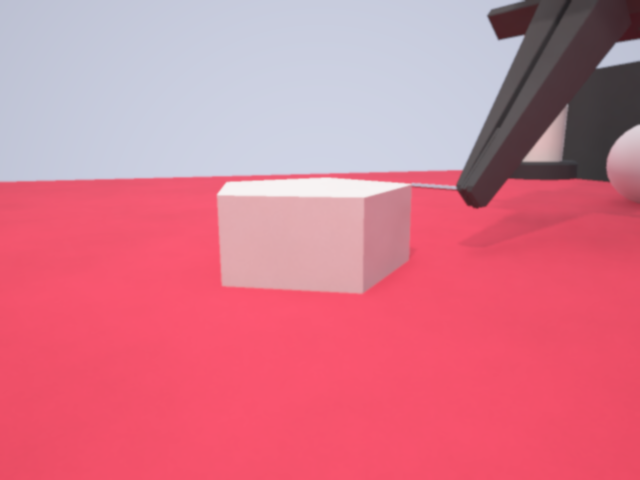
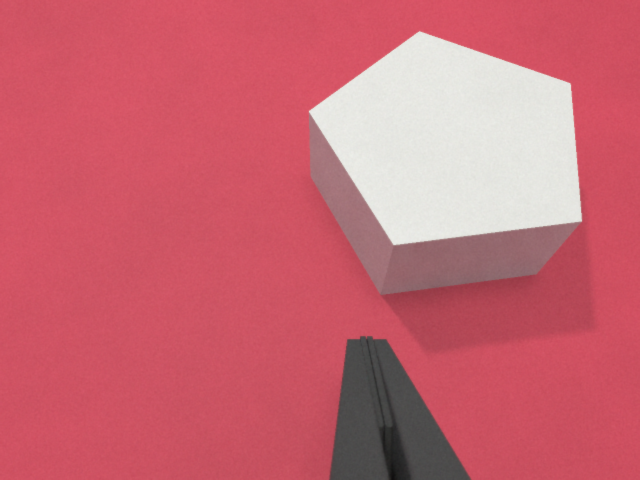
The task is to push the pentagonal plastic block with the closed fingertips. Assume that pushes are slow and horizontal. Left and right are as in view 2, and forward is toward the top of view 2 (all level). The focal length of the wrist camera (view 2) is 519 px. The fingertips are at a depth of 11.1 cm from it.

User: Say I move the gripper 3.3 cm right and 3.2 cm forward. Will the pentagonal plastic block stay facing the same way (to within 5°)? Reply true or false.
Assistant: false

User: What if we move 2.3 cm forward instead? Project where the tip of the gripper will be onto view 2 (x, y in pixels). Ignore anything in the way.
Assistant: [361, 265]

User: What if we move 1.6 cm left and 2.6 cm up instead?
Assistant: [285, 320]

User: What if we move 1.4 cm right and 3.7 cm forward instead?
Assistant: [416, 215]

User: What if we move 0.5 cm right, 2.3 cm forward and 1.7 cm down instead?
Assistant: [375, 294]

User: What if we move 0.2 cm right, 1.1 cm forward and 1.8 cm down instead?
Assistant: [366, 338]
